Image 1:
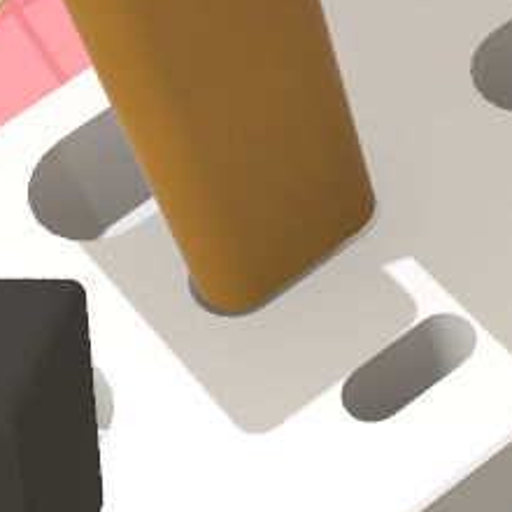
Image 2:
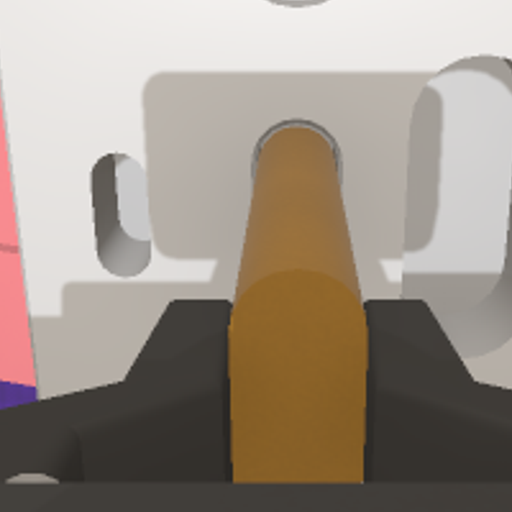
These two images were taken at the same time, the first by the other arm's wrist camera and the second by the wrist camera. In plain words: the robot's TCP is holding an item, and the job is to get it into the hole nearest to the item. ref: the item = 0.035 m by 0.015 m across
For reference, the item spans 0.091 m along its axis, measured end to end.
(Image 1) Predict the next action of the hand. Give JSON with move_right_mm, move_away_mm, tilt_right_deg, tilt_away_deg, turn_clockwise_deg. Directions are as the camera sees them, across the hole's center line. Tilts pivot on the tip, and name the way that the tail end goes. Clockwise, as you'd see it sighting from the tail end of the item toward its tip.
{"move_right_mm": 0.0, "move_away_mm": 0.1, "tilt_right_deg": 0, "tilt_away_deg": 0, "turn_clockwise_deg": 0}
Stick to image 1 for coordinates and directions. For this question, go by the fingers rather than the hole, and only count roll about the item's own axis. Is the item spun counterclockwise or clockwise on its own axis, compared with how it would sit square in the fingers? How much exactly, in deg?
0°
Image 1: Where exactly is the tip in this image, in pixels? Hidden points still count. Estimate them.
(286, 239)
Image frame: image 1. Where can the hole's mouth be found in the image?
(285, 239)
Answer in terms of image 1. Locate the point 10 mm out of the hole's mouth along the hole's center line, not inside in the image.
(272, 204)
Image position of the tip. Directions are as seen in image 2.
(296, 217)
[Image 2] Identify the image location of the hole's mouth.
(296, 216)
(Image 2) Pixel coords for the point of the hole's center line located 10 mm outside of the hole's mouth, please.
(297, 230)
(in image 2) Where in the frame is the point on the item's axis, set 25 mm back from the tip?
(296, 253)
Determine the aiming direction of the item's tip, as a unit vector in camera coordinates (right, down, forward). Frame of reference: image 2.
[0.00, -0.42, 0.91]
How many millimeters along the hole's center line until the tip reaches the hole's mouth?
0.2 mm
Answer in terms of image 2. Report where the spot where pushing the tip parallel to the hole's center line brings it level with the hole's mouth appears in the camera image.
(296, 217)
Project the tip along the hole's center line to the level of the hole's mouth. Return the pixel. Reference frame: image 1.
(286, 240)
